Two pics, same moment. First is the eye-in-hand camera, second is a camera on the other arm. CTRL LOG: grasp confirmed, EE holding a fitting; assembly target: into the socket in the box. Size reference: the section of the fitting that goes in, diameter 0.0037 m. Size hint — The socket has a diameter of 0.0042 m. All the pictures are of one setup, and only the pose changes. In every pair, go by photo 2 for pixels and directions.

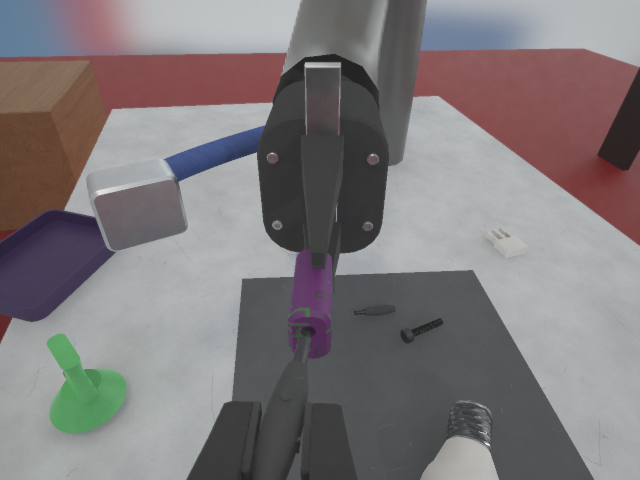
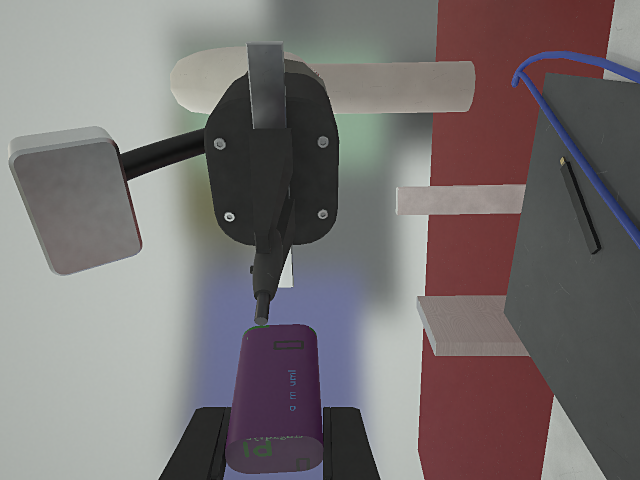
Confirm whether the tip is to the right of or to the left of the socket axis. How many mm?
Left, 2.6 mm

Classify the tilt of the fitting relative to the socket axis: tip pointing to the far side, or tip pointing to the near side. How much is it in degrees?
Far side, 9 degrees

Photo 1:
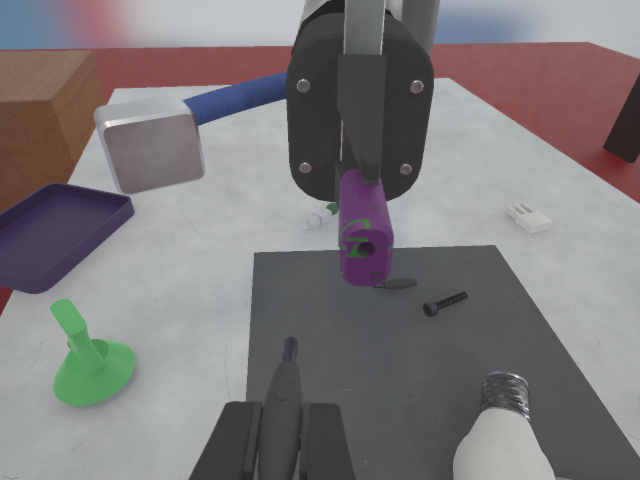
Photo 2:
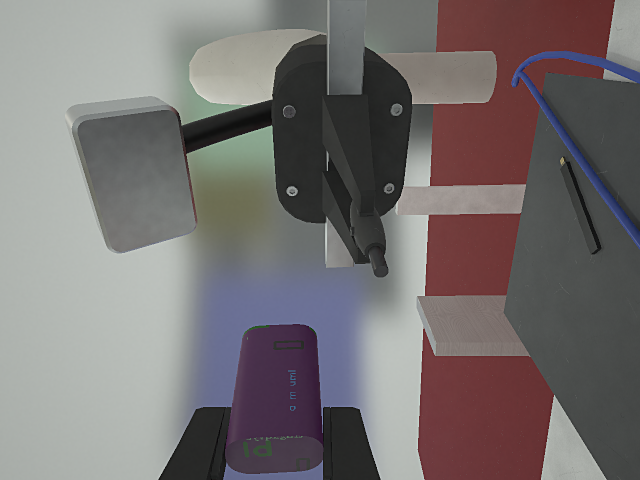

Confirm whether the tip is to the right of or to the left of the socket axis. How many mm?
Right, 28.7 mm

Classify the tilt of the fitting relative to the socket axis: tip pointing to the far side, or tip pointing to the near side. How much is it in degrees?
0 degrees
